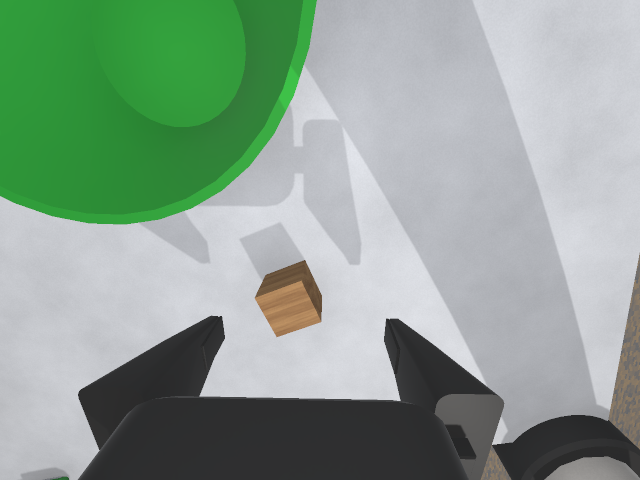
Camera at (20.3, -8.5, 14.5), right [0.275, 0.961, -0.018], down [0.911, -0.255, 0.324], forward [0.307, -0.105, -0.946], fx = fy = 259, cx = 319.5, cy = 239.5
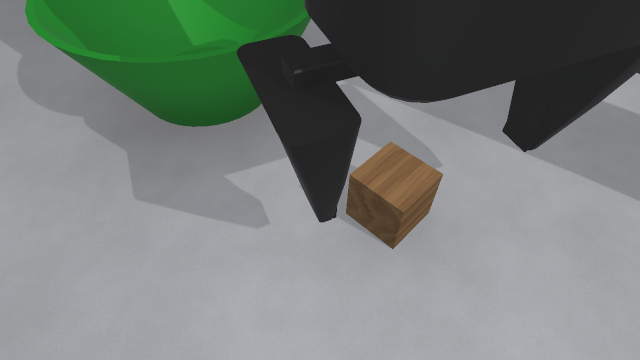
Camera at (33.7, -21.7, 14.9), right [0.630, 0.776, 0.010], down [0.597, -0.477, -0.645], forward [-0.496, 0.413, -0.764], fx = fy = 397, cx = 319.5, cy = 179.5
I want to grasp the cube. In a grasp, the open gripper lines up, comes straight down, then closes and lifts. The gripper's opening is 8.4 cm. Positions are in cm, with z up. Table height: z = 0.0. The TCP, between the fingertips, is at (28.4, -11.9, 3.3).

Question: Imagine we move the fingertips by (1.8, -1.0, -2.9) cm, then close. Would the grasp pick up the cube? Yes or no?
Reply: No

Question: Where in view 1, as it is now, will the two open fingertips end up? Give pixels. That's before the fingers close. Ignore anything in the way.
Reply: (236, 324) and (365, 326)

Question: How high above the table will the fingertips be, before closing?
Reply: 0.4 cm

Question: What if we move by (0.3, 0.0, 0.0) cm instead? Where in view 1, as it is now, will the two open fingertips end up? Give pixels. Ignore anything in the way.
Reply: (226, 331) and (385, 333)

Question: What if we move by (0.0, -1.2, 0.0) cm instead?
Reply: (203, 331) and (362, 334)

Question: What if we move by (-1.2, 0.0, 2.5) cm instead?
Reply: (190, 341) and (392, 344)

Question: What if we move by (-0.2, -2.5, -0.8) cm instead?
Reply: (187, 324) and (337, 326)

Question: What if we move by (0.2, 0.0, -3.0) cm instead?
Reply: (242, 299) and (375, 301)
